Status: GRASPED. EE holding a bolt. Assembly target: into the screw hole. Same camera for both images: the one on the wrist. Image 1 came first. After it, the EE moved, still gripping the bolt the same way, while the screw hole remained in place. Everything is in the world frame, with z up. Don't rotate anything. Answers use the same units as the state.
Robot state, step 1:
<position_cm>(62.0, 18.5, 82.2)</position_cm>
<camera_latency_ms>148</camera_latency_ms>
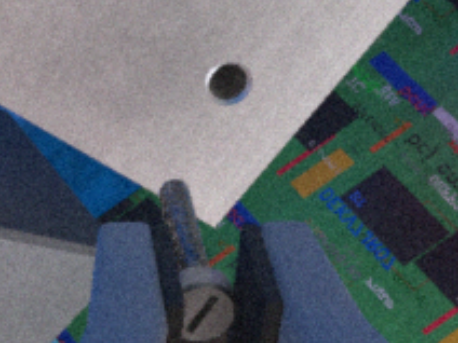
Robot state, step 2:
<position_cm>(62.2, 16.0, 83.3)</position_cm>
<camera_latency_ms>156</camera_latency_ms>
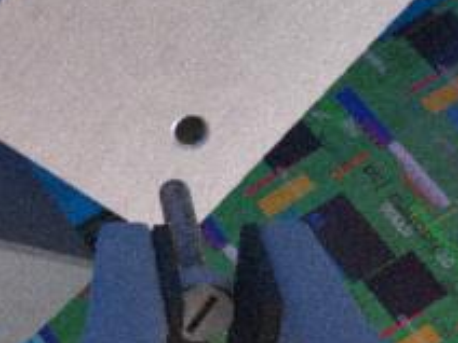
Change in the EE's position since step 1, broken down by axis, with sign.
(0.2, -2.5, 1.1)
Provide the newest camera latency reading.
156 ms
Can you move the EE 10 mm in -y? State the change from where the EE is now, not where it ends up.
(0.0, -1.0, 0.0)
